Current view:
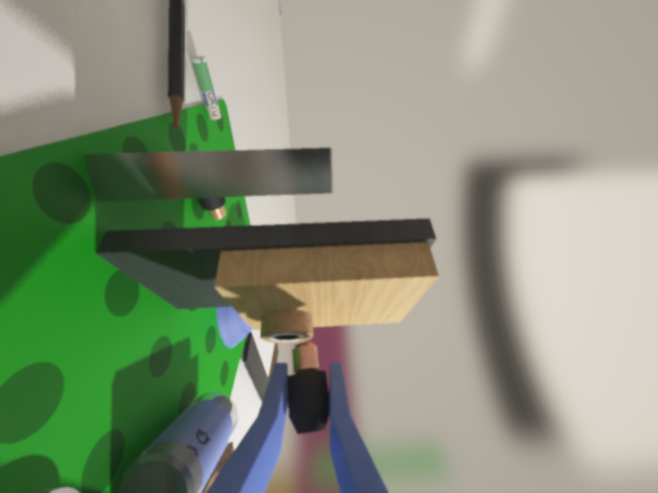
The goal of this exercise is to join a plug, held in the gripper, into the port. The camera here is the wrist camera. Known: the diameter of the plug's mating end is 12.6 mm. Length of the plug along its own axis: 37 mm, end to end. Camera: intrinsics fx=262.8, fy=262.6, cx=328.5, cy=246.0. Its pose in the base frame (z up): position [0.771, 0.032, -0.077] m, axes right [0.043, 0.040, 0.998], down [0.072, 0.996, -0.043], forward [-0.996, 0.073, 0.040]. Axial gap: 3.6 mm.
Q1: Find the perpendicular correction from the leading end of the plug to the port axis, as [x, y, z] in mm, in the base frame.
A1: [1.5, -1.1, -8.6]
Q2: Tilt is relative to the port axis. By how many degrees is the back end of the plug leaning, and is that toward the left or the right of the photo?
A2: 5°, toward the right.
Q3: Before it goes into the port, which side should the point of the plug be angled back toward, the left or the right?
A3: It should be angled back toward the right.
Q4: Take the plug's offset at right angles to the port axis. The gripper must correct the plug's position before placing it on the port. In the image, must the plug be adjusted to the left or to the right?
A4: To the left
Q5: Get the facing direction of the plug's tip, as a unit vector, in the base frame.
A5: [-0.60, -0.80, -0.08]
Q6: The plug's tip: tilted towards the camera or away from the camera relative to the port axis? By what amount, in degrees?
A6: Away, 1°
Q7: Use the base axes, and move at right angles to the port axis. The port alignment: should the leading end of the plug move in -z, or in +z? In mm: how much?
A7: -z, 8.6 mm
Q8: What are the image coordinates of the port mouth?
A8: (286, 337)
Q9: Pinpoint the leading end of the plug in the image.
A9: (303, 344)
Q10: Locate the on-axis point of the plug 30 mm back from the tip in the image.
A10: (309, 412)
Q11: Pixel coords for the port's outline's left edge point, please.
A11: (273, 338)
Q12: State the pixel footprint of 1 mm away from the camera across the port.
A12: 0.5
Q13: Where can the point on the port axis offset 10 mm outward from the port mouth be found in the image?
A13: (286, 358)
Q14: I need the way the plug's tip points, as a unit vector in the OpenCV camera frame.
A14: [-0.14, -0.83, 0.53]
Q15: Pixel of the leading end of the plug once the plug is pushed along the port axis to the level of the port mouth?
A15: (303, 337)
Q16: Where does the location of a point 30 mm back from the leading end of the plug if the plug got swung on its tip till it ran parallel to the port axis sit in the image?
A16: (304, 413)
